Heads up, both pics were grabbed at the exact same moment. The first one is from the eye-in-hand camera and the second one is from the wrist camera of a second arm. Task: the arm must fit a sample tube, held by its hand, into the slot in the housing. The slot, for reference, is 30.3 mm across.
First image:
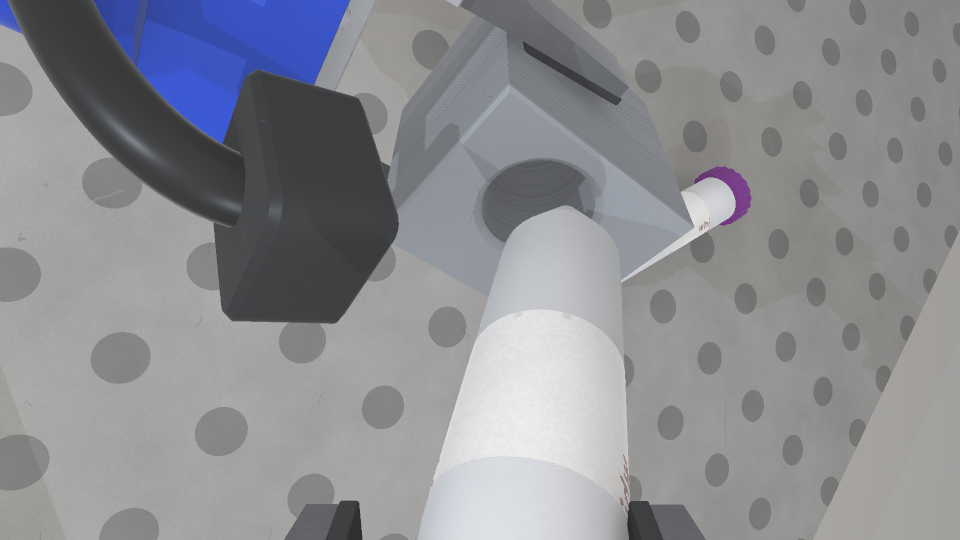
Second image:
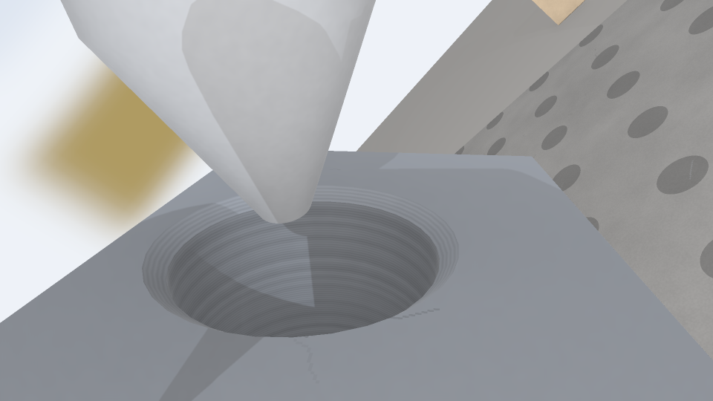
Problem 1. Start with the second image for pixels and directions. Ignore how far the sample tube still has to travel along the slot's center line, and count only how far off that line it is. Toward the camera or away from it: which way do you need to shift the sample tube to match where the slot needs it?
Toward
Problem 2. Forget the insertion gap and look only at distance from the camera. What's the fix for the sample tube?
Move it toward the camera.
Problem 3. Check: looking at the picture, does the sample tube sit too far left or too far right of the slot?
Too far left
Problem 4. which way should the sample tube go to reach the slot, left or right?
right
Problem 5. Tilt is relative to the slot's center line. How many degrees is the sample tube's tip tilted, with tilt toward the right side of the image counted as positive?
7°
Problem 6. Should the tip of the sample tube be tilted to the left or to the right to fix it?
The tip should be tilted to the left.
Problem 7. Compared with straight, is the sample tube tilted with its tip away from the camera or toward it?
It's tilted with its tip away from the camera.
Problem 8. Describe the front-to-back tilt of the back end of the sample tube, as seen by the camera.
Leaning toward the camera
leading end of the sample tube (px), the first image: [566, 217]
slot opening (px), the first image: [538, 213]
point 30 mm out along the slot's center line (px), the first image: [546, 296]
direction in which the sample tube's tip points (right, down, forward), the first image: [0.18, -0.53, 0.83]
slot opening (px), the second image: [306, 236]
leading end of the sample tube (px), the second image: [285, 206]
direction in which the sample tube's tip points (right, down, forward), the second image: [0.09, 0.79, 0.60]
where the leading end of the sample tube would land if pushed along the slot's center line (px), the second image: [285, 213]
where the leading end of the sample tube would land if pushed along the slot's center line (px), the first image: [565, 214]
